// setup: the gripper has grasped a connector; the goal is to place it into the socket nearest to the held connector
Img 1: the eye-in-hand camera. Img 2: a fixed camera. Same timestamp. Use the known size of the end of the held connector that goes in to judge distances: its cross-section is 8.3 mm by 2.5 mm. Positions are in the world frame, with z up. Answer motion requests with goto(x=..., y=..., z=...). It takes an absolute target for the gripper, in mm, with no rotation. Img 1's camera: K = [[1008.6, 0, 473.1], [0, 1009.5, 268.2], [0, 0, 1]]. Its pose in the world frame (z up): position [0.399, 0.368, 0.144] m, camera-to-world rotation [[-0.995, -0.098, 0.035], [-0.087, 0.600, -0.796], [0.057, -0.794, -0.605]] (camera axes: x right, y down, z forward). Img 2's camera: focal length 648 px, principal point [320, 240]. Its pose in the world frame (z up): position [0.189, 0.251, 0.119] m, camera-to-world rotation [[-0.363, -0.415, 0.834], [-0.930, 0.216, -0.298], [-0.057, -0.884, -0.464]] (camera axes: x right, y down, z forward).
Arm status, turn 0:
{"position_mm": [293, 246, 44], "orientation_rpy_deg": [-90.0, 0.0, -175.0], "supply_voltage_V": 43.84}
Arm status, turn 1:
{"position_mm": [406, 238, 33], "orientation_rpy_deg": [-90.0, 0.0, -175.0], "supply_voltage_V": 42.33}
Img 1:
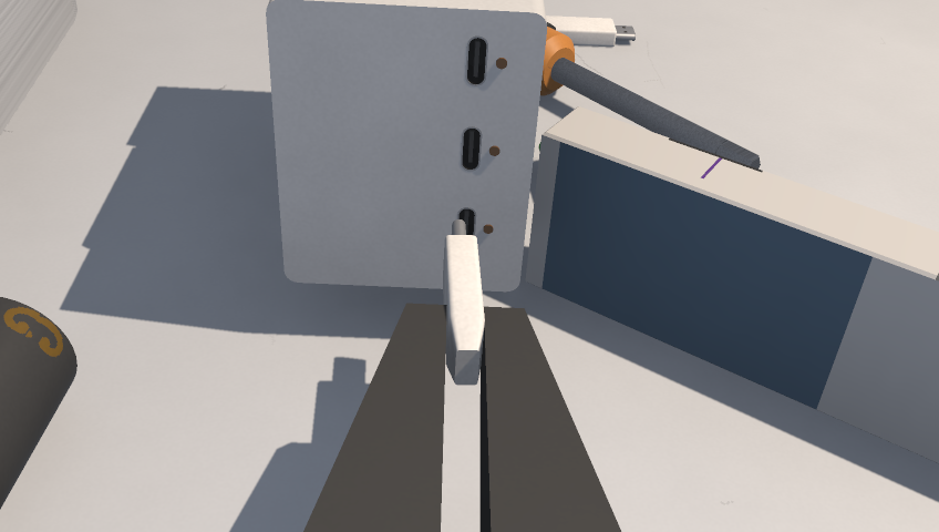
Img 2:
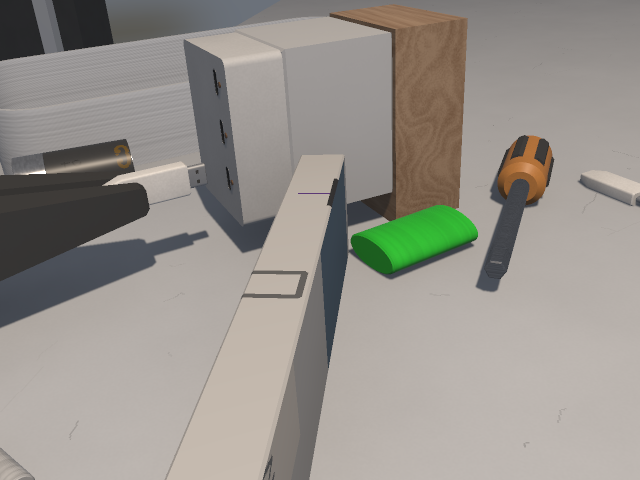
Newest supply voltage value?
42.33 V
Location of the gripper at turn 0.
[293, 246, 44]
